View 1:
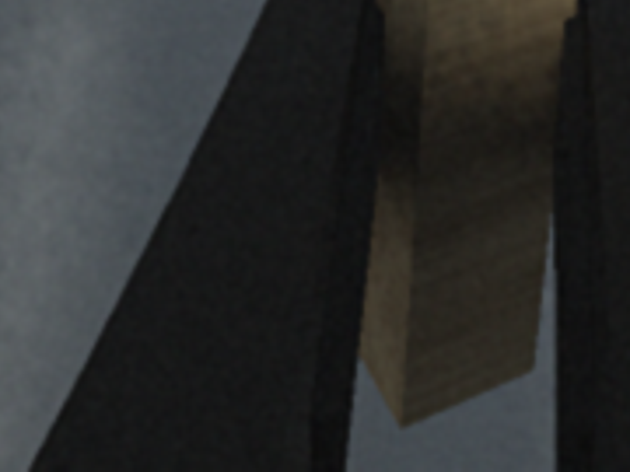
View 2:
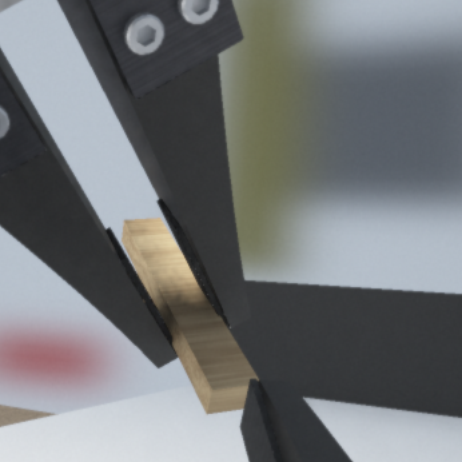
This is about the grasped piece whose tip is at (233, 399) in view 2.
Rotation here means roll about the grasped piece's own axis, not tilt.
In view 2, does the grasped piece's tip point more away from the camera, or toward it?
toward

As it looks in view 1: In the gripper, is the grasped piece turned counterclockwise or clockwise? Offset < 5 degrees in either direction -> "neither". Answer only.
counterclockwise
